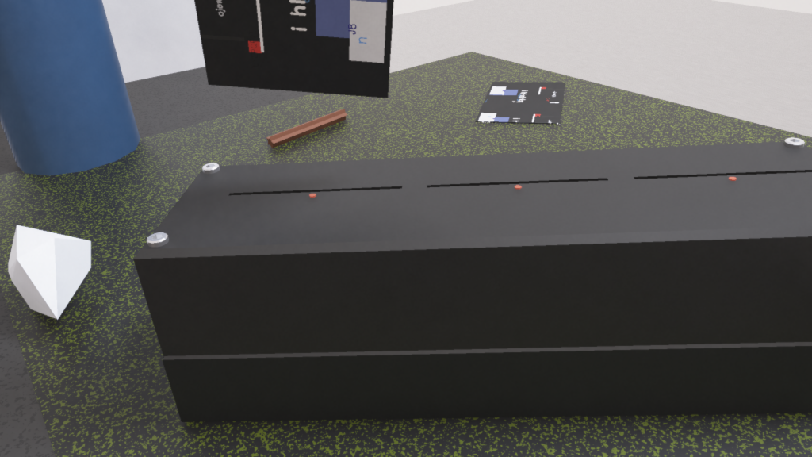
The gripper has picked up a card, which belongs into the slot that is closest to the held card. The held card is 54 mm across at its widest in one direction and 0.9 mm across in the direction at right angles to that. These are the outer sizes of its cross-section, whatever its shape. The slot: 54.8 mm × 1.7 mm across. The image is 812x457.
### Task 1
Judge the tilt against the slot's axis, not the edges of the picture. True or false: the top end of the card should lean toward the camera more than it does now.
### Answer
False
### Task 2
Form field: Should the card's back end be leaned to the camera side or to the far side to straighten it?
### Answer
The back end should be leaned 18° to the far side.
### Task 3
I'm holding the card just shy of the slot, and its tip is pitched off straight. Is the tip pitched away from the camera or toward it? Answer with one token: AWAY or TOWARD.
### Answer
AWAY
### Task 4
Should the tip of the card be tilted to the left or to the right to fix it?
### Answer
The tip should be tilted to the right.
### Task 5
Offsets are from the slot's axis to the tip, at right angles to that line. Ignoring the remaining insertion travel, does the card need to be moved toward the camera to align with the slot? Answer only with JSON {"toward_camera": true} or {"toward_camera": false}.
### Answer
{"toward_camera": true}
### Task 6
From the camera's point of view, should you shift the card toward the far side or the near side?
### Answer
The near side
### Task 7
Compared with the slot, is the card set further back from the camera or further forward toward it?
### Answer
Further back
